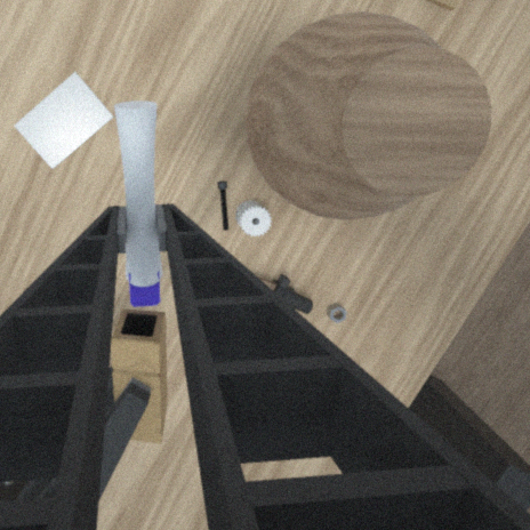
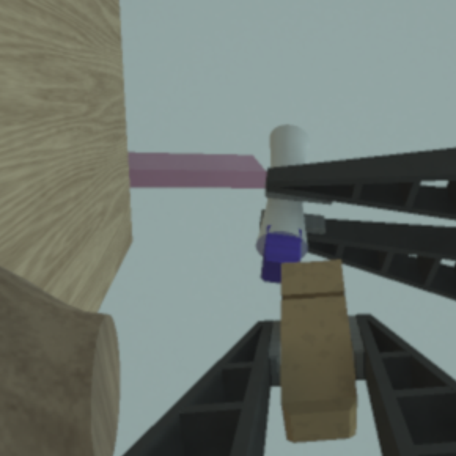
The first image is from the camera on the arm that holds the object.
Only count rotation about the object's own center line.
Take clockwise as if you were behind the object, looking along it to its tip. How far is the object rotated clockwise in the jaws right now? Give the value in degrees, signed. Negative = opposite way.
0.0
